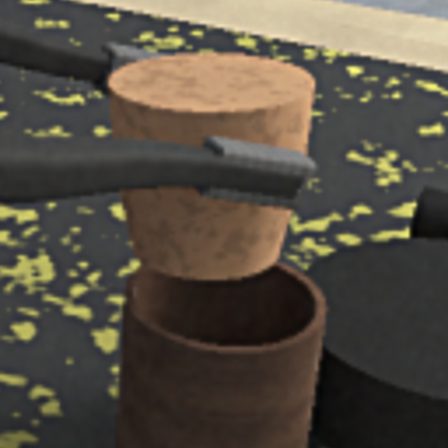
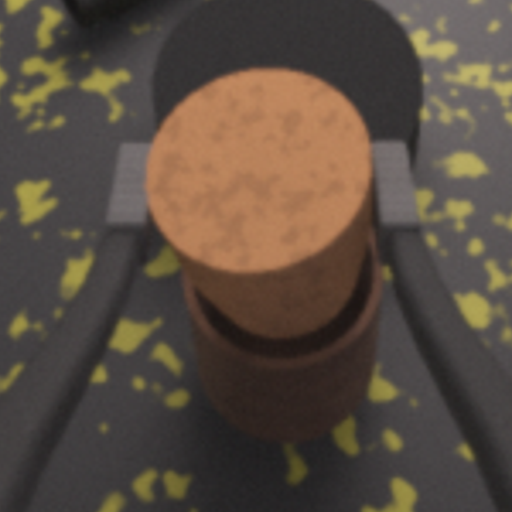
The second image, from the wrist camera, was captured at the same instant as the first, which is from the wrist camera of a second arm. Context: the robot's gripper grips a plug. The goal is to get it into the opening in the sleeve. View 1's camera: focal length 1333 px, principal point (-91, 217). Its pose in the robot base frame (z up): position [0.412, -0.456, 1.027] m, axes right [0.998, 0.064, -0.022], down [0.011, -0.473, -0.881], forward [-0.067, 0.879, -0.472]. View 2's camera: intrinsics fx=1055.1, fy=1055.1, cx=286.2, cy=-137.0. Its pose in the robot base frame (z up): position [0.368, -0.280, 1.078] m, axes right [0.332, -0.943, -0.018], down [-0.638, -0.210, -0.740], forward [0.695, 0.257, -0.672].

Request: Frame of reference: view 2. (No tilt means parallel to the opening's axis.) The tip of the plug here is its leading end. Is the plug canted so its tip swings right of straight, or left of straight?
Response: Right
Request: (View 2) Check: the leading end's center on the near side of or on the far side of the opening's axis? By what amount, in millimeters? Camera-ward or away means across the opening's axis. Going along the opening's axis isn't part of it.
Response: near side, 5.0 mm
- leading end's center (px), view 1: (204, 249)
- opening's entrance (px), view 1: (224, 296)
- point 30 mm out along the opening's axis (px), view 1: (239, 147)
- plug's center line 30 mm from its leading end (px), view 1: (210, 85)
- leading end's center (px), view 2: (284, 262)
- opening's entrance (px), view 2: (282, 265)
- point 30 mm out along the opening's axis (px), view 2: (279, 174)
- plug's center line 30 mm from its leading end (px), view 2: (258, 165)
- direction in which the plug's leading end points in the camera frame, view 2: [0.12, 0.73, 0.67]
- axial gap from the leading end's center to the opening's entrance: 11.0 mm
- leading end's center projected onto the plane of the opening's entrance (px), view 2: (285, 293)
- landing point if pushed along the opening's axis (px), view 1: (199, 302)
